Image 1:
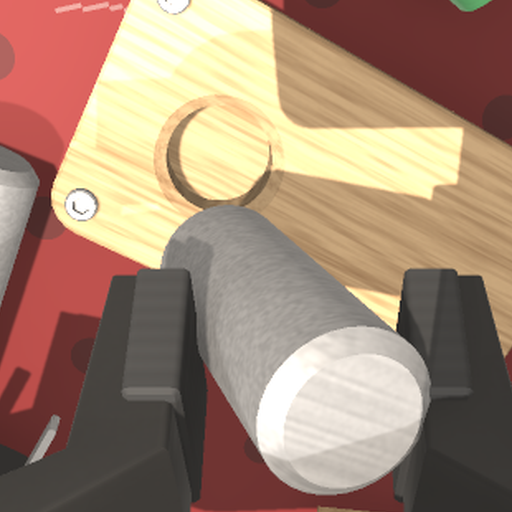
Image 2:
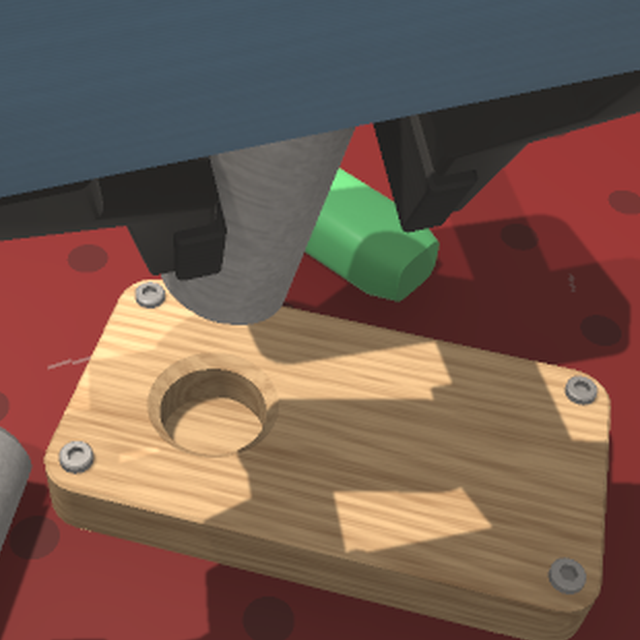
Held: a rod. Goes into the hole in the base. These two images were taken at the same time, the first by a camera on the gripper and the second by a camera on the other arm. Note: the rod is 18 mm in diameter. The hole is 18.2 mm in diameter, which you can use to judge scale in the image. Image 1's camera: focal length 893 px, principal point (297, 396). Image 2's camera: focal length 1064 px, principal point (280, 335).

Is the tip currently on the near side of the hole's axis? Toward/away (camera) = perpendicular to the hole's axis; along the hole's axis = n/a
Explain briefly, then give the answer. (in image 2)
Image 2: tip at (220, 287), hole at (213, 403)
Image 1: tip at (221, 265), hole at (219, 162)
Let g be the gap along the axis, d the offset away from image 2's camera, and s the offset to the right in image 2
s ≈ 0.8 mm
In image 2 it looks 16.1 mm out along the axis: 0.61 g + 0.79 d = 16.1
In image 1 it looks 13.8 mm out along the axis: 0.22 g - 0.94 d + 0.25 s = 13.8
Solving: g = 34.6 mm, d = -6.4 mm
Answer: Yes
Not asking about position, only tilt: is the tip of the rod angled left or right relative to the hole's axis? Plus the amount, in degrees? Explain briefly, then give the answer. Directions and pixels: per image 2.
Tip at (220, 287)
20 mm back along its center line: (259, 176)
If it were straight, that would be at (222, 177)
The difference has a component of 37.4 px right
At about 7.91 px/mm, that's 37.4 / 7.91 = 4.7 mm
Its rear end leans asin(4.7 / 20) = 14° that way, so its tip points left
Answer: Left, 14°
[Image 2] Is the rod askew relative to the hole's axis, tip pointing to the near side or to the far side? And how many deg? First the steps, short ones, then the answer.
If it were straight, the rod would be seen about 44° from end-on
It's seen about 48° from end-on
Its rear end leans 48 - 44 = 4° to the far side, so its tip points to the near side
Answer: Near side, 4°
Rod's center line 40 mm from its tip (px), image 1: (324, 388)
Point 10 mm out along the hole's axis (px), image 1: (220, 176)
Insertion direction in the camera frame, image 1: [-0.09, -0.45, 0.89]
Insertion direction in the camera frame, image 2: [-0.05, 0.66, 0.75]
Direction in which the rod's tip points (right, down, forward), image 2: [-0.29, 0.67, 0.68]
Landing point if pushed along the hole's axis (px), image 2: (218, 434)
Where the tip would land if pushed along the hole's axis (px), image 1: (217, 200)
